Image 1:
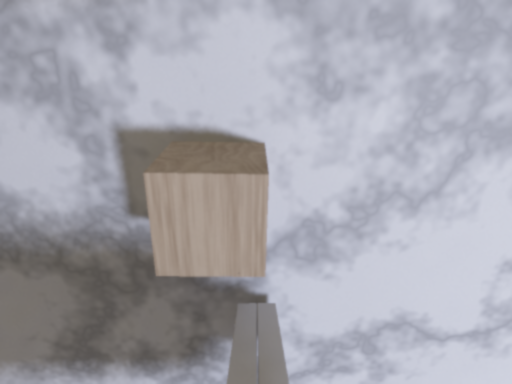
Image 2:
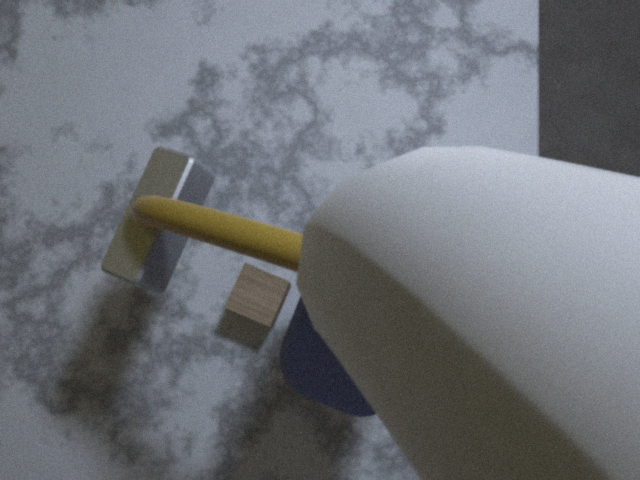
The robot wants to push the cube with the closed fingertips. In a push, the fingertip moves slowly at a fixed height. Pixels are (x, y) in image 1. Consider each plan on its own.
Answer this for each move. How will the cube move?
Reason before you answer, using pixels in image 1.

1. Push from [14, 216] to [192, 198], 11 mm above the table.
Center of mass: [215, 203]
Looking along the push, its line passes 1 mm left of the center of mass.
That leaves almost no lever to turn it.
Answer: It slides along with almost no turn.

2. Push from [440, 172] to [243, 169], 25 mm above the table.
Center of mass: [215, 203]
Looking along the push, its line passes 14 mm right of the center of mass.
Pushing on the right turns it counterclockwise.
Answer: It slides, and turns counterclockwise by about 15° (seen from above).
